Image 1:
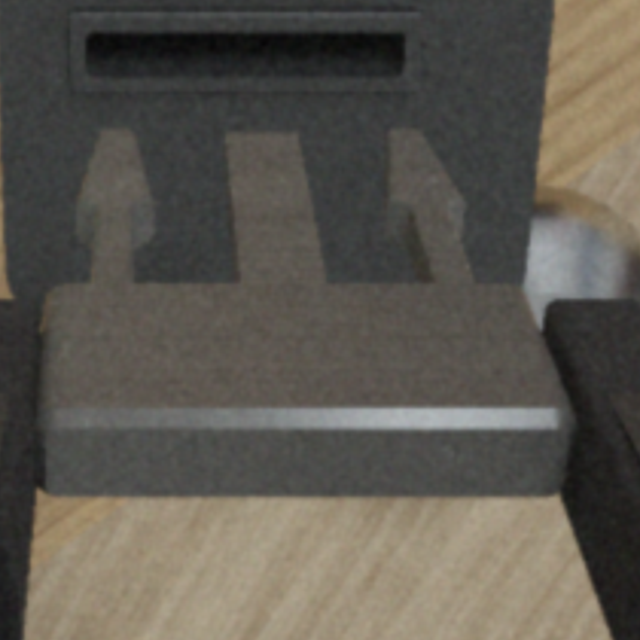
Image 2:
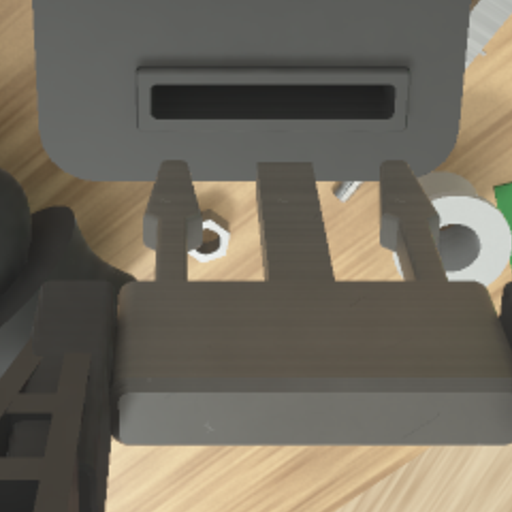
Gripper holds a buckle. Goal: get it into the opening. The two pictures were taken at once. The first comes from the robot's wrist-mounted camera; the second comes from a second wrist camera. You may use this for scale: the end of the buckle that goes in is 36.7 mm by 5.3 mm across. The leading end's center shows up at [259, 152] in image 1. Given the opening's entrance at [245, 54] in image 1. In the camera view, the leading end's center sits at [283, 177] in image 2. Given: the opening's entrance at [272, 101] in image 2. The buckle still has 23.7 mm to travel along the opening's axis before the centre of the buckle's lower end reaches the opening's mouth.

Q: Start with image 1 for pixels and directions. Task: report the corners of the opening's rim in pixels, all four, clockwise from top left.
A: [85, 31], [406, 31], [403, 77], [86, 77]
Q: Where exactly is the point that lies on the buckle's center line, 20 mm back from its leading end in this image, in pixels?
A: [275, 258]
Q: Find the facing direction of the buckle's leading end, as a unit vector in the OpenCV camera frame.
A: [0.00, -0.37, 0.93]
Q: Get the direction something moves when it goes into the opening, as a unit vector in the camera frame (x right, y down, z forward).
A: [0.00, -0.37, 0.93]
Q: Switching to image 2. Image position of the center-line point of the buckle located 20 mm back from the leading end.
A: [295, 260]
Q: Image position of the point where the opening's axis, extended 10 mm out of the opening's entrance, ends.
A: [276, 131]
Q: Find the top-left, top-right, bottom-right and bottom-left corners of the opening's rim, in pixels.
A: [149, 84], [396, 84], [393, 119], [150, 119]
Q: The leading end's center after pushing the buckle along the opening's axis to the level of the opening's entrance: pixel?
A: [272, 101]
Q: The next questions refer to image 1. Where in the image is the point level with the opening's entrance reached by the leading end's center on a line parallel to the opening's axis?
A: [245, 54]
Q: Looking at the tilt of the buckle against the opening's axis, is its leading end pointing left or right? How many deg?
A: 0 degrees
